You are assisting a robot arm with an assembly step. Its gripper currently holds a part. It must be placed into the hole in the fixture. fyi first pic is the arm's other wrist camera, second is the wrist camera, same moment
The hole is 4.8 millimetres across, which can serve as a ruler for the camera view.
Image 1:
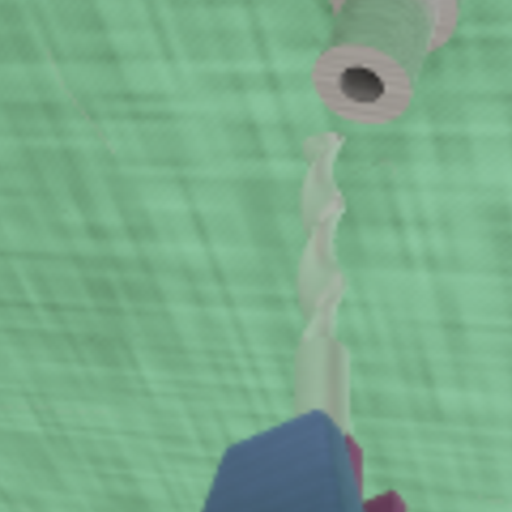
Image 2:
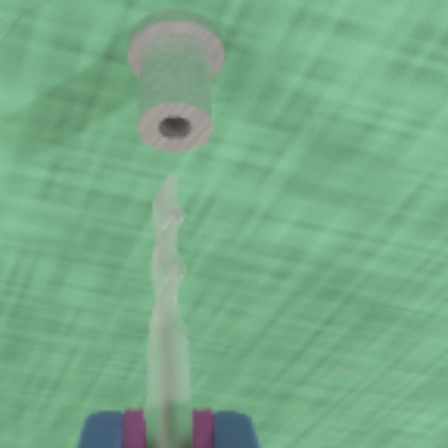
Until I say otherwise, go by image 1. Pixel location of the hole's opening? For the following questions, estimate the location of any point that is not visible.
[361, 84]
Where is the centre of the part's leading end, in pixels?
[323, 141]
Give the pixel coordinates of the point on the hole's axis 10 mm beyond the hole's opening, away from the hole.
[335, 149]
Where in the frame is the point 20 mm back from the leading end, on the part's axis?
[322, 277]
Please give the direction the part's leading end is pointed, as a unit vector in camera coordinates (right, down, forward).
[0.00, -0.49, 0.87]
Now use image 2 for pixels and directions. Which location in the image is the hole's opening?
[175, 128]
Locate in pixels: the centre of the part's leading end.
[168, 185]
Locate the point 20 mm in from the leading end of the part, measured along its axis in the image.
[168, 285]
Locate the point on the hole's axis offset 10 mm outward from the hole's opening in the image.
[174, 185]
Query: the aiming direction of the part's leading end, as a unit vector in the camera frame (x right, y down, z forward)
[0.00, -0.49, 0.87]
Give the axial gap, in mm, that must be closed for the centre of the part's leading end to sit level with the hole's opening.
9.3 mm
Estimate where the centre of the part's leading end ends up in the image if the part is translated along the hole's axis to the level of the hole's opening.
[169, 133]
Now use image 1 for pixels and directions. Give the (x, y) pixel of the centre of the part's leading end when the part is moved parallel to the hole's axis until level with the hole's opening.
[348, 81]
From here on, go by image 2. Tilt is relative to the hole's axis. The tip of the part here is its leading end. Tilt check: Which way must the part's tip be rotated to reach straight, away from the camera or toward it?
The tip must be rotated 18° toward the camera.
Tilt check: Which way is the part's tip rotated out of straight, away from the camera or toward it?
The tip is rotated 18° away from the camera.
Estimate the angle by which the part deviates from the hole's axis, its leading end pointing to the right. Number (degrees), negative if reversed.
-1
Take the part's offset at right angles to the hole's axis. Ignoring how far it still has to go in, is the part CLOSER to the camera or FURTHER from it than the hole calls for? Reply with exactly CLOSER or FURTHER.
FURTHER
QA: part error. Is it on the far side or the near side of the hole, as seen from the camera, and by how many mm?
Far side, 1.1 mm
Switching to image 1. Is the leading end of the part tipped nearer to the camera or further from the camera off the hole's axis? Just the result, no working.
further
